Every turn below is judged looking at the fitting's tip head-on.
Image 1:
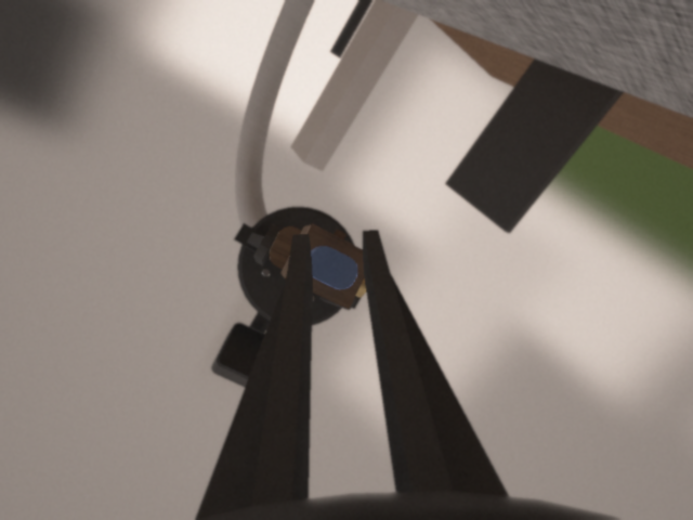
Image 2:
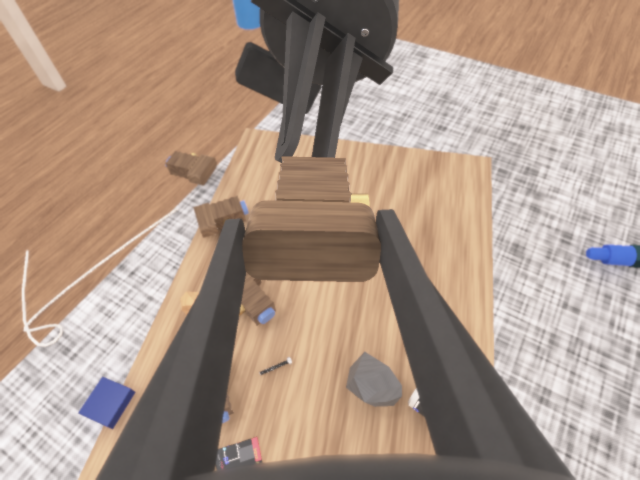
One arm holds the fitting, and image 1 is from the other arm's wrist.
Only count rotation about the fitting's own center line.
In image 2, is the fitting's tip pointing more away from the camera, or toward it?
away

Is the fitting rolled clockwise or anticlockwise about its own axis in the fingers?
anticlockwise

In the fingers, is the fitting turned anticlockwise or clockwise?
anticlockwise

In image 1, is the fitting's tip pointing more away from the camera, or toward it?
toward
